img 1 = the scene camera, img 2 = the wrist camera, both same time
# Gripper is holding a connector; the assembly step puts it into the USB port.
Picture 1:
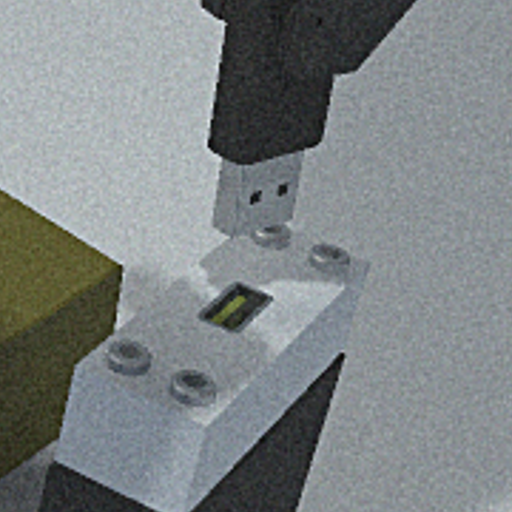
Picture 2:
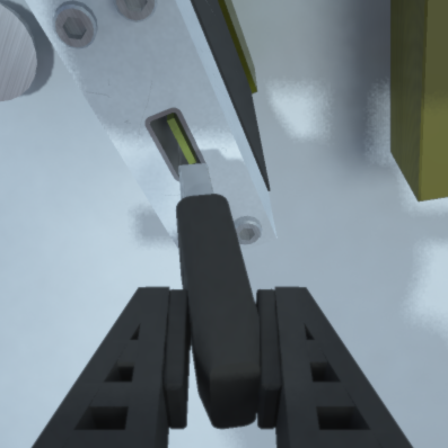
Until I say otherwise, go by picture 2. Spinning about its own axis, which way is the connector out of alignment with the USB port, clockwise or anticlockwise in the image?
It's out clockwise.
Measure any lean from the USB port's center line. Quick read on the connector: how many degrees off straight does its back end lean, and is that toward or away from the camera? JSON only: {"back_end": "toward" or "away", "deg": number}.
{"back_end": "toward", "deg": 2}
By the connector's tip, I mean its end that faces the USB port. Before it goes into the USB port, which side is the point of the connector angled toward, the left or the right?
It's angled toward the left.
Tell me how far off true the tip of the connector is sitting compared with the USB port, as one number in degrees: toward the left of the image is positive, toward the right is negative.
5°
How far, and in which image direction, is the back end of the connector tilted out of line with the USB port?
5° to the right
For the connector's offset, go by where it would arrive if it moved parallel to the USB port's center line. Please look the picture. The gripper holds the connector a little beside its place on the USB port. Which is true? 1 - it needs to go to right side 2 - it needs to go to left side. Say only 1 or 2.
2
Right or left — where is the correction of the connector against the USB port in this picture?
Left
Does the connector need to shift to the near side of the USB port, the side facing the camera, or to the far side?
near
